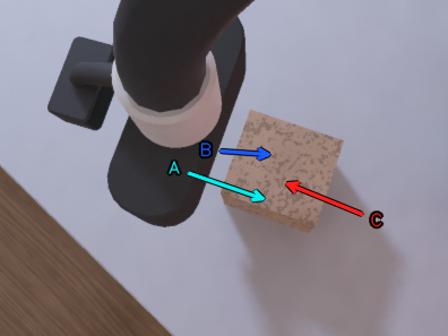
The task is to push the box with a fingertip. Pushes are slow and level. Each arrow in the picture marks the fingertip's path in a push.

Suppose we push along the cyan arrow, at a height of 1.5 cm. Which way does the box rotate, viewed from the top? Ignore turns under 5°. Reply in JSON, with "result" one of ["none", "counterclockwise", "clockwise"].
{"result": "counterclockwise"}
